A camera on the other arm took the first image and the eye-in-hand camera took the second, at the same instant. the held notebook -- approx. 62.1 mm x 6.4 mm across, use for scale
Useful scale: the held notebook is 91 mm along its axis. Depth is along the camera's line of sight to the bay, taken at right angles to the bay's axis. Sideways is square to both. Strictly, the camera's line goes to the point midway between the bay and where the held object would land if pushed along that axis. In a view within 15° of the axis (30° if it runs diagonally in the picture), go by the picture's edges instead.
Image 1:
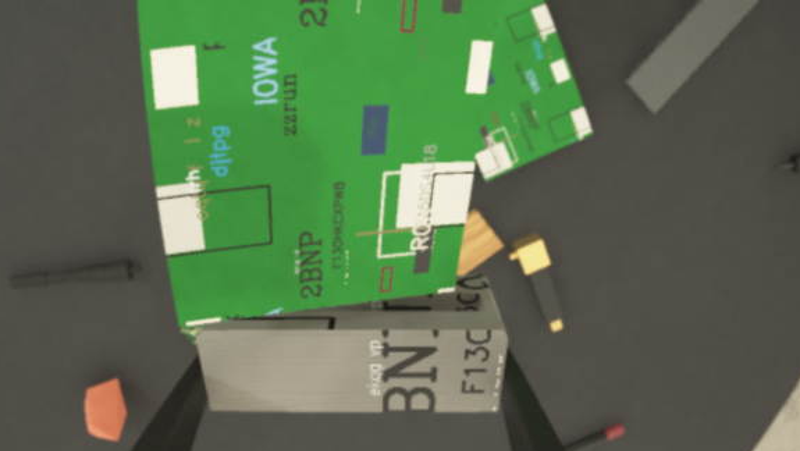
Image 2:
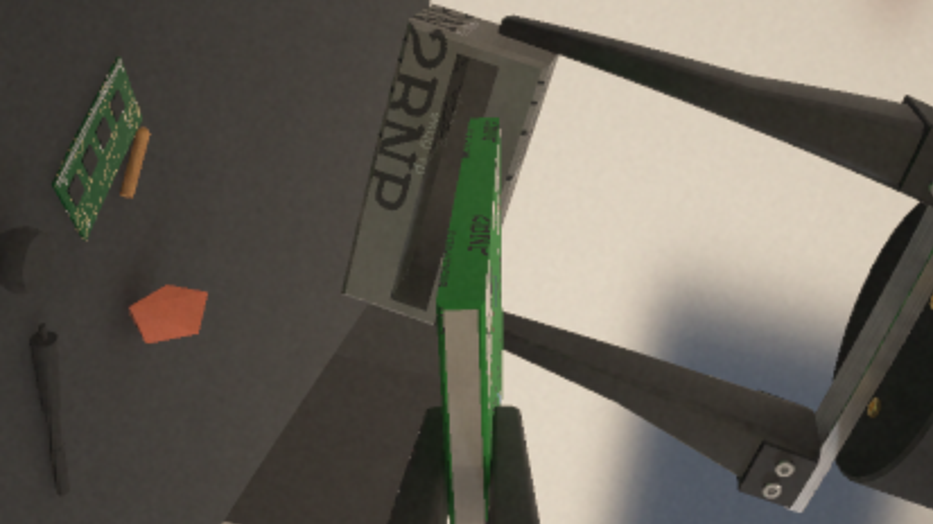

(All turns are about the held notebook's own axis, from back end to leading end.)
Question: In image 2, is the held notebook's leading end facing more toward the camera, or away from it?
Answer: Away
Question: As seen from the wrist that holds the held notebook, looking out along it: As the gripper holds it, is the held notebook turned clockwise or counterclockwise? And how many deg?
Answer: 0°
